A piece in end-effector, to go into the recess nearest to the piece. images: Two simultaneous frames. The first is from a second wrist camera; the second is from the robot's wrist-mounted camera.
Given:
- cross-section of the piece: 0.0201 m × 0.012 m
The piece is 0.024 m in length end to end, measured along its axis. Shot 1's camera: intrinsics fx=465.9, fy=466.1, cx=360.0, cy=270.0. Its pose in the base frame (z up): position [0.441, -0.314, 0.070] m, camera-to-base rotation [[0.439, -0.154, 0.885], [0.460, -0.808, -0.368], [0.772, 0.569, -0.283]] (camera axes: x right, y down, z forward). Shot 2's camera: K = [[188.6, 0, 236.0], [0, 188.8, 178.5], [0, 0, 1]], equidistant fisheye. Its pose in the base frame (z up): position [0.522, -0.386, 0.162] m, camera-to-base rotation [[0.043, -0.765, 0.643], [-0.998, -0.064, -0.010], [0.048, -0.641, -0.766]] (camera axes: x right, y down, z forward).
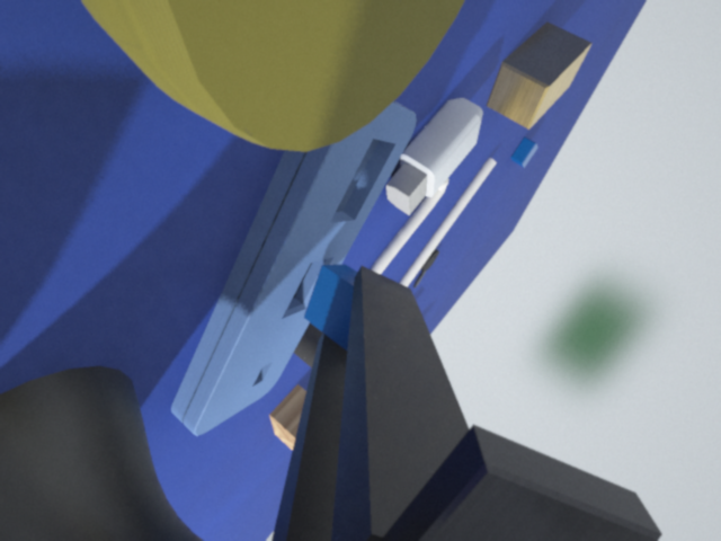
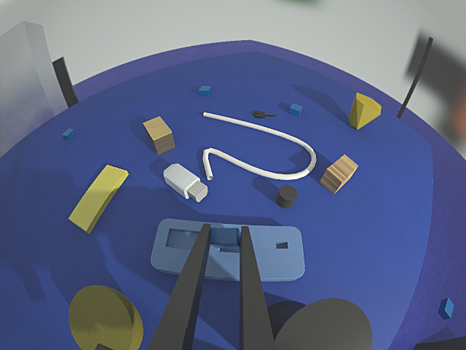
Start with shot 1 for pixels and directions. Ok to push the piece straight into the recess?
Not yet. Swing the piece's tail end 2° toward the bottom of the picture and 16° to the far side, pivoting on its leading end. Move the piece 3 mm toward the bottom of the picture and 1 mm to the far side. Then push it straight in.
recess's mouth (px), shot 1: (308, 287)
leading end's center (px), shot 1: (323, 289)
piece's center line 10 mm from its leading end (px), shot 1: (343, 303)
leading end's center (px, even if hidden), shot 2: (229, 241)
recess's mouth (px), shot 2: (232, 243)
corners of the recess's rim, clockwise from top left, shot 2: (220, 236), (245, 237), (245, 251), (219, 250)
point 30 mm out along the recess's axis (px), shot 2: (234, 228)
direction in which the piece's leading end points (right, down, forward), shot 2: [0.13, 0.46, 0.88]
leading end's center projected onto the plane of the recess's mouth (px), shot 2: (229, 243)
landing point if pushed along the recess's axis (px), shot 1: (311, 280)
